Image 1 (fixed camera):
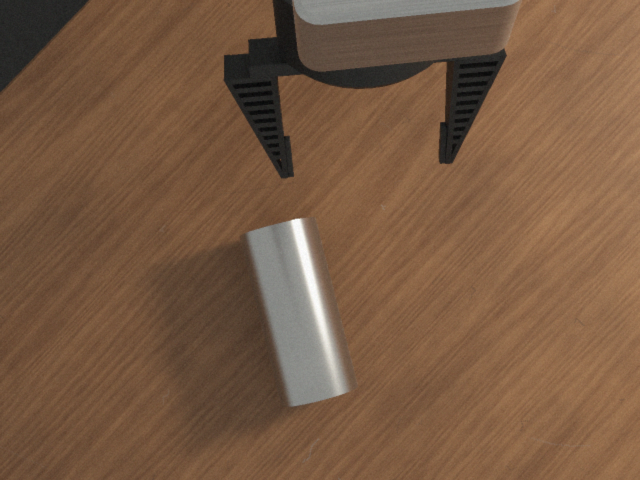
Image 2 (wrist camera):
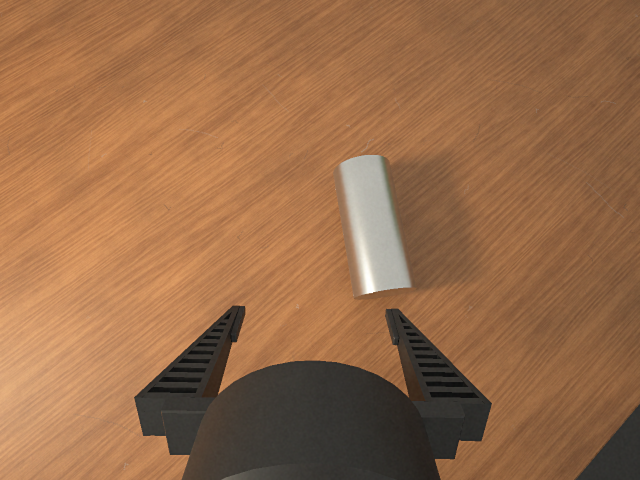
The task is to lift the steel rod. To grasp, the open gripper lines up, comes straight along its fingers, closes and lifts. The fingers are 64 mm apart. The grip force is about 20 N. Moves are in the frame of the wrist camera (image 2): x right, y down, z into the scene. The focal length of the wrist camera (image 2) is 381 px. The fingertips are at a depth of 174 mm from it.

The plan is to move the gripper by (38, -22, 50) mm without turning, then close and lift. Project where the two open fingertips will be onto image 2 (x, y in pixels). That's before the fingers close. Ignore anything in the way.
(327, 256) and (435, 258)

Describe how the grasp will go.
The fingers miss it, and close on air.

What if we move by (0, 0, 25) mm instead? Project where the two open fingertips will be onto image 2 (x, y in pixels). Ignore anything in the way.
(254, 299) and (376, 302)

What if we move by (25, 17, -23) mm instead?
(297, 363) and (457, 366)

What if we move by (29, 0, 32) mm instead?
(310, 298) and (427, 300)

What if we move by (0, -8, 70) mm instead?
(267, 276) and (366, 278)

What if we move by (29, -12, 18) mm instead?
(309, 279) and (435, 282)

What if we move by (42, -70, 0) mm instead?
(337, 156) and (476, 159)

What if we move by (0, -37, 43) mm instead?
(260, 231) and (372, 233)
